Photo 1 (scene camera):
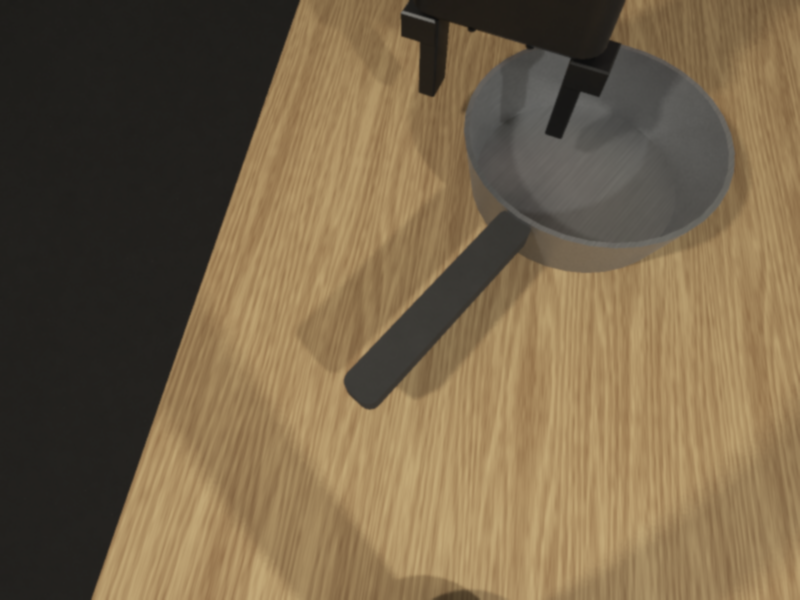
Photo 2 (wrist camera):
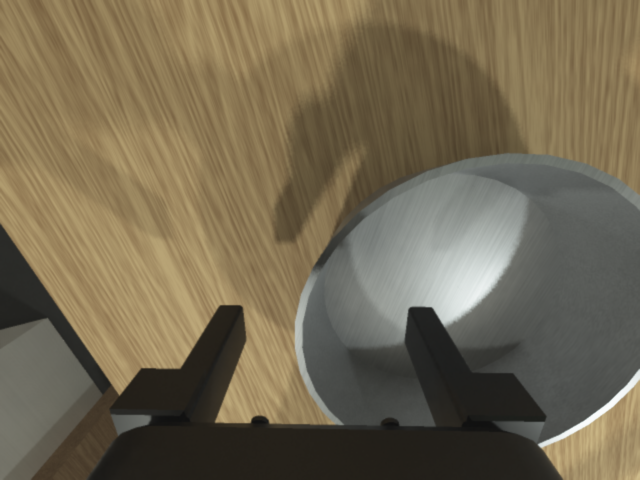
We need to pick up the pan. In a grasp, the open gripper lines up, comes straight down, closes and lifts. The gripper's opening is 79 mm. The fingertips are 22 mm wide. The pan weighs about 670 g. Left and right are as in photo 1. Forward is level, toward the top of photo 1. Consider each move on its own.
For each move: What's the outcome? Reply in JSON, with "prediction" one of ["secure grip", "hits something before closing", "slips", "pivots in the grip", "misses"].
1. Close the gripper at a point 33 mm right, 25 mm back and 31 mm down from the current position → {"prediction": "hits something before closing"}
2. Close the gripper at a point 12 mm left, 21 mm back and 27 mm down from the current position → {"prediction": "pivots in the grip"}
